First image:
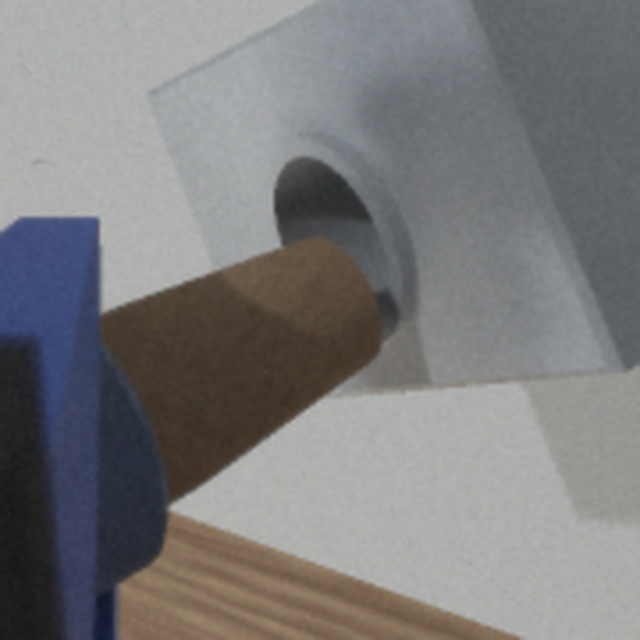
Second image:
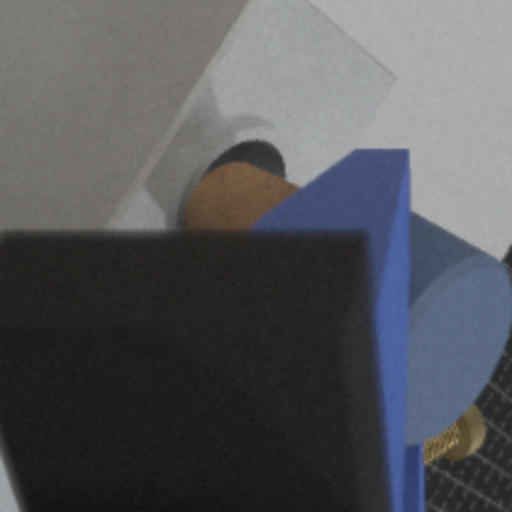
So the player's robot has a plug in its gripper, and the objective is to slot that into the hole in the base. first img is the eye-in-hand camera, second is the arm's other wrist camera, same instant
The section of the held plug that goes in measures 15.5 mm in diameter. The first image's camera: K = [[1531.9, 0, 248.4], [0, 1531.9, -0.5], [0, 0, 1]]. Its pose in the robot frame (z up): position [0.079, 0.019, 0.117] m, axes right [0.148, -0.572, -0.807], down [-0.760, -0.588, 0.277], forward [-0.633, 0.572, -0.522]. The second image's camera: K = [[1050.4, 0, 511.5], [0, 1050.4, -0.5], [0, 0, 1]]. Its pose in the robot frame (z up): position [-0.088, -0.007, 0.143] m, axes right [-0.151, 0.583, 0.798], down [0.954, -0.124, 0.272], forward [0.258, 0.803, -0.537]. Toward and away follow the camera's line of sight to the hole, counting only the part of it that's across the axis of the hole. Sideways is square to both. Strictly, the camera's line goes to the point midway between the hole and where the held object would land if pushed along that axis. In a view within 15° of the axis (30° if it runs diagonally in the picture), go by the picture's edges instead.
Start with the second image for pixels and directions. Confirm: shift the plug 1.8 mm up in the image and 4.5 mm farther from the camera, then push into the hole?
No. Swing the plug's back end 2 deg up in the image, pivoting on its tip. Then make that move, and push it straight in.

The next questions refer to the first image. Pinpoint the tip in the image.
[335, 301]

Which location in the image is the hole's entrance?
[329, 243]

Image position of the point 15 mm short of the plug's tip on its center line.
[196, 374]

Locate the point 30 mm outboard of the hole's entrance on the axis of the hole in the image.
[30, 381]

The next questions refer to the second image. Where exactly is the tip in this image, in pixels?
[223, 205]

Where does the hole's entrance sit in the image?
[238, 198]

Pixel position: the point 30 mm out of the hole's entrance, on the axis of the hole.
[408, 294]

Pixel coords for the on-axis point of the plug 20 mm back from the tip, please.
[330, 275]

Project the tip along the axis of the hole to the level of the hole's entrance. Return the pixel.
[210, 198]

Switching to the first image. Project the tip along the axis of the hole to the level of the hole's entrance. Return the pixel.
[358, 290]

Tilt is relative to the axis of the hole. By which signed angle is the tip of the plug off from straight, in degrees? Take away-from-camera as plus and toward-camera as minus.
+2°

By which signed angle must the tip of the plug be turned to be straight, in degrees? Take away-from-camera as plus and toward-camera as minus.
-2°
